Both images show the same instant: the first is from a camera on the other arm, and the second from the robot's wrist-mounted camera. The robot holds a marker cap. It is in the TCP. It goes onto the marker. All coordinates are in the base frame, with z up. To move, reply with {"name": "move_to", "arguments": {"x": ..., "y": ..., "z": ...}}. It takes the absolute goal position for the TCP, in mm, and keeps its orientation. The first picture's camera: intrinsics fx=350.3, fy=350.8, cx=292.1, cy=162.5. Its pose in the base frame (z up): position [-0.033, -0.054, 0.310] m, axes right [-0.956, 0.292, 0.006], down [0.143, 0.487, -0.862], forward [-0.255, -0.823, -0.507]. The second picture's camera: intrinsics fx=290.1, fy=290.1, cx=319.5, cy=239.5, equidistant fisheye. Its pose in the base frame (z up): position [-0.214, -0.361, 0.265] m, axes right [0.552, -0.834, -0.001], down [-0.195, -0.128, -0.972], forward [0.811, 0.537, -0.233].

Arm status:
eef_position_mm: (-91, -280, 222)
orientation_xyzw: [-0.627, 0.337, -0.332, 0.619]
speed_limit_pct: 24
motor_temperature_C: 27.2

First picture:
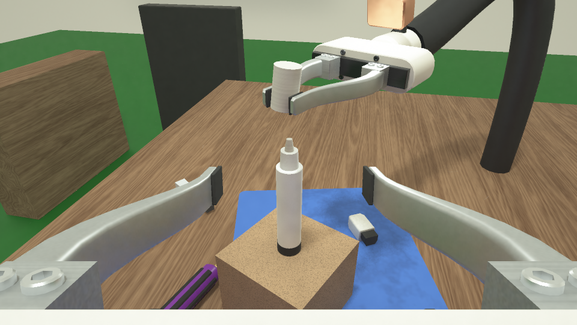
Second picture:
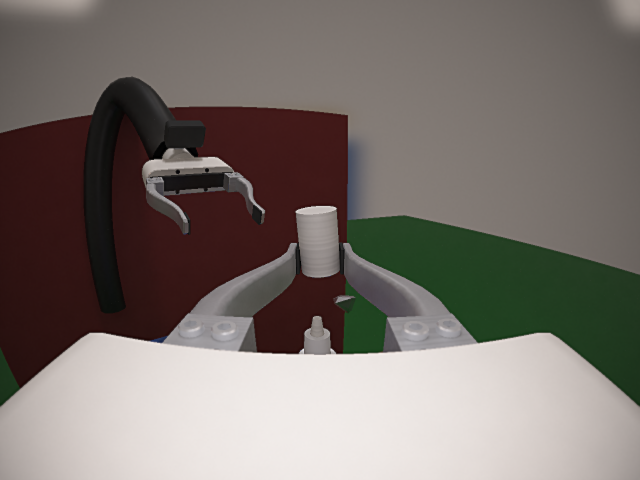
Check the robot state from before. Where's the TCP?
(-91, -280, 222)

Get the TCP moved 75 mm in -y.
{"name": "move_to", "arguments": {"x": -91, "y": -355, "z": 222}}
